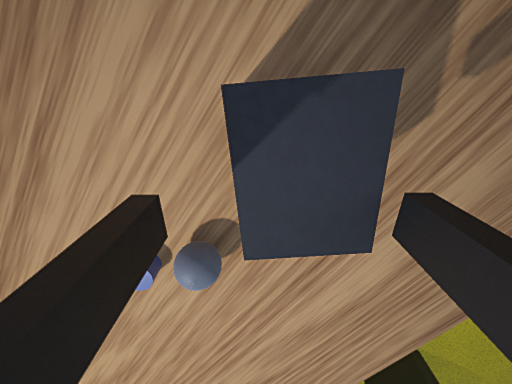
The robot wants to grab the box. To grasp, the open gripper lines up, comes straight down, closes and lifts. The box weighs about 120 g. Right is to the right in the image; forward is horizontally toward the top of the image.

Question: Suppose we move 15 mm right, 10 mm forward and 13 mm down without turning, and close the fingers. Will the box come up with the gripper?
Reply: Yes
